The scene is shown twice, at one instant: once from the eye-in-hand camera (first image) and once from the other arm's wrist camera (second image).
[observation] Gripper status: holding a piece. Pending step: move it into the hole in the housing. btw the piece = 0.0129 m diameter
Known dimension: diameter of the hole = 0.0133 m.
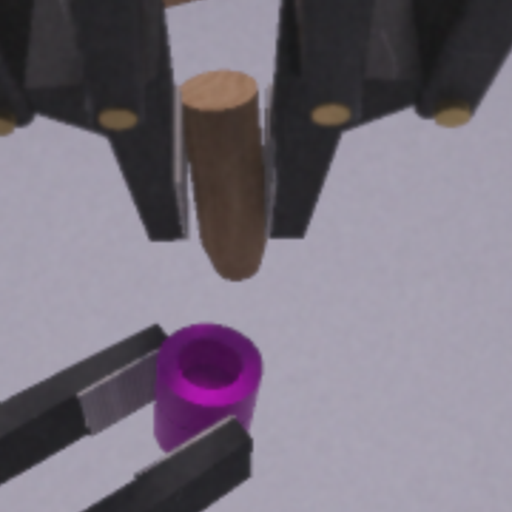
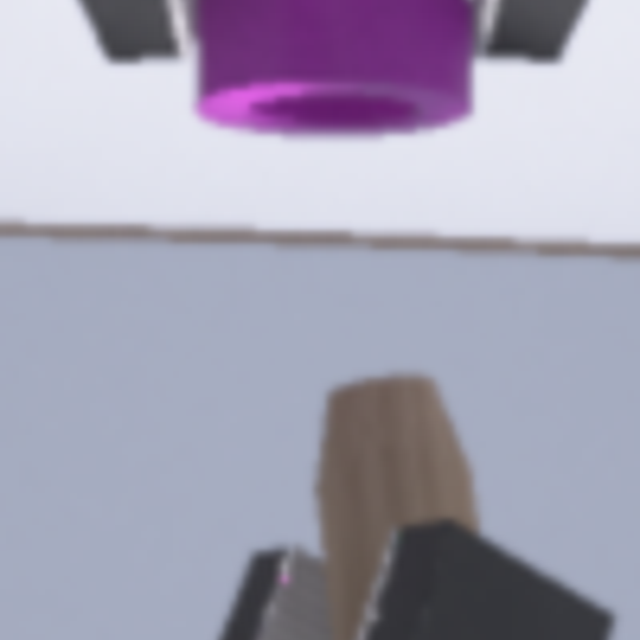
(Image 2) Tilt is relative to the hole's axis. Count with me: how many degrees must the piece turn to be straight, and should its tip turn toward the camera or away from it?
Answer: 9 degrees, toward the camera.
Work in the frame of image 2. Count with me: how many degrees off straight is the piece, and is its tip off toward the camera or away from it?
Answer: 9 degrees, away from the camera.
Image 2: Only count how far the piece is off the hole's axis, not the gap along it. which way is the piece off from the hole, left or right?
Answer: right
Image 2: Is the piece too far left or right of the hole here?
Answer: right
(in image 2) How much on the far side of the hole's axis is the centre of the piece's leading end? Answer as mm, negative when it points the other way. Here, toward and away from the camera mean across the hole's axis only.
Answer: +7
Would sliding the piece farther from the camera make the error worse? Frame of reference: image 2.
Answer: Yes
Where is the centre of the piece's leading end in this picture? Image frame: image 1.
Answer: (237, 265)
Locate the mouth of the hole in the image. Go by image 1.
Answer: (210, 362)
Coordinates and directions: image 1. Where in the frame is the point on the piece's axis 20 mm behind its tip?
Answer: (228, 183)
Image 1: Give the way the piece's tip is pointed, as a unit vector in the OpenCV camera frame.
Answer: [0.08, 0.59, 0.80]
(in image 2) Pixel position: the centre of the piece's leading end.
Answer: (381, 388)
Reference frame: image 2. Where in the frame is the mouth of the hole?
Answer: (333, 112)
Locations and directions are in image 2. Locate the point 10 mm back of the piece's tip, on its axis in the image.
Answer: (396, 508)
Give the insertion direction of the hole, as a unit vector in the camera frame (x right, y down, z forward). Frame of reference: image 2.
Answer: [0.00, -1.00, 0.03]
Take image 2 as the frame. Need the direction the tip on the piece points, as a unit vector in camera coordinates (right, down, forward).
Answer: [-0.12, -0.97, 0.19]
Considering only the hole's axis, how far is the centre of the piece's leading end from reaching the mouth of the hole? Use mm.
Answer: 22 mm
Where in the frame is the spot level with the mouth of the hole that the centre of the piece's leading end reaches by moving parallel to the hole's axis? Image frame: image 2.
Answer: (380, 127)
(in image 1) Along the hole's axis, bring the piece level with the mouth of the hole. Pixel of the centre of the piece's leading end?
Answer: (225, 338)
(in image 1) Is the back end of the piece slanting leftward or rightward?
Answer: It slants leftward.
